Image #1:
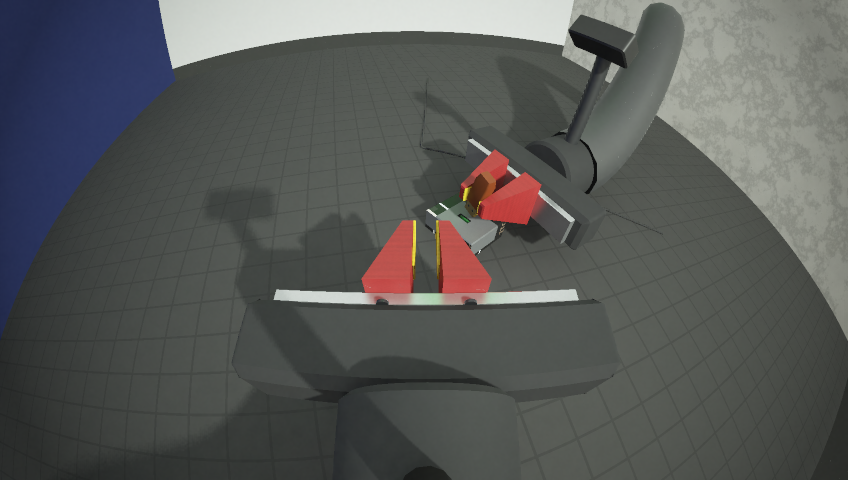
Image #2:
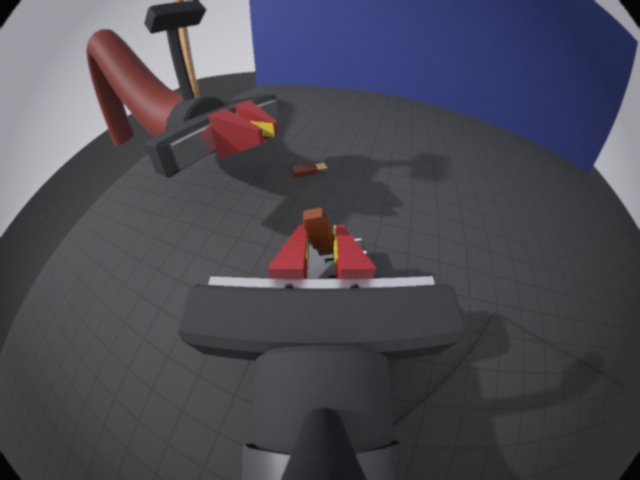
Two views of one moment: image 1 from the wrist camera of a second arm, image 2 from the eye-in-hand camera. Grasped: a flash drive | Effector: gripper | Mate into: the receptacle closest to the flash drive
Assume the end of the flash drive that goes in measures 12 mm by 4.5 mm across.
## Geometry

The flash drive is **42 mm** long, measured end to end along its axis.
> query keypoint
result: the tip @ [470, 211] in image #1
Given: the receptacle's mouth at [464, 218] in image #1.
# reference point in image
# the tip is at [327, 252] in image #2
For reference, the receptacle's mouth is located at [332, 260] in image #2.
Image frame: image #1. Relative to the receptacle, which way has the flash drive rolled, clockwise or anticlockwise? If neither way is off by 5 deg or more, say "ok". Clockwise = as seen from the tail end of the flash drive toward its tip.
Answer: Clockwise
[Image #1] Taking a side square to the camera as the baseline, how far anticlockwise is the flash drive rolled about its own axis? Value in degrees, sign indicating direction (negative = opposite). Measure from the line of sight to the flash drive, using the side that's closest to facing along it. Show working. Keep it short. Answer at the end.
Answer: Across its tip, its midline runs from [466, 206] to [474, 217]
Square to the camera, that would run from [463, 208] to [476, 215]
So it's rolled about 33° clockwise
=> -33
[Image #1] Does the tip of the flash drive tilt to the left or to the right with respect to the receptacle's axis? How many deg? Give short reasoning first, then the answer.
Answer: Tip at [470, 211]
30 mm back along its center line: [483, 187]
If it were straight, that would be at [476, 182]
The difference has a component of 7.7 px to the right
At about 1.32 px/mm, that's 7.7 / 1.32 = 5.8 mm
Its tail end leans asin(5.8 / 30) = 11° that way, so its tip points to the left
=> 11 deg left
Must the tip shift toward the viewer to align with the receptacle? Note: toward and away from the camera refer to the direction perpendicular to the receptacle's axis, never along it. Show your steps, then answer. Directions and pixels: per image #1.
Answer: Image #1: tip at [470, 211], receptacle at [464, 218]
Image #2: tip at [327, 252], receptacle at [332, 260]
Let g be the gap along the axis, d the offset away from image #1's camera, and s the offset to the right in image #1
s ≈ 3.9 mm
In image #1 it looks 6.4 mm out along the axis: 0.74 g + 0.67 d - 0.01 s = 6.4
In image #2 it looks 5.0 mm out along the axis: 0.58 g - 0.52 d - 0.63 s = 5.0
Solving: g = 10.8 mm, d = -2.3 mm
=> No
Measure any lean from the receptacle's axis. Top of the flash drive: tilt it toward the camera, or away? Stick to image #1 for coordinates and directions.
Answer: Away
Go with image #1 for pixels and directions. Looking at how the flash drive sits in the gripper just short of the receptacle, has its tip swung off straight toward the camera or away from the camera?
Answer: Its tip has swung 8° away from the camera.
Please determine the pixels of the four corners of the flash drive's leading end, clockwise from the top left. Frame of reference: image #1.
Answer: [464, 206], [468, 205], [476, 216], [472, 217]
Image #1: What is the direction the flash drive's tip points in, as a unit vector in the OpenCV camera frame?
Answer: [-0.21, 0.53, 0.82]
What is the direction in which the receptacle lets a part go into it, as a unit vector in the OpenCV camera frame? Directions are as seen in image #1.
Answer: [-0.06, 0.68, 0.73]
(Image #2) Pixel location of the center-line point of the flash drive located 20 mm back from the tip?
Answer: [321, 236]
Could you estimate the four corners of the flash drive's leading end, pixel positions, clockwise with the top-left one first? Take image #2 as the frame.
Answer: [319, 251], [335, 249], [335, 254], [319, 256]
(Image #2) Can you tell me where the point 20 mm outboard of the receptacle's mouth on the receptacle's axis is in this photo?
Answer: [333, 243]
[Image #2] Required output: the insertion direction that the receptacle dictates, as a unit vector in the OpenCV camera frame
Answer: [0.00, 0.64, 0.77]
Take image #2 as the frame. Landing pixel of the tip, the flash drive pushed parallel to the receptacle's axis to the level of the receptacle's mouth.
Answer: [326, 261]
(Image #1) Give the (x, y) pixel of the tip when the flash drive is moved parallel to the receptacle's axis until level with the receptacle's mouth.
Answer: [468, 221]
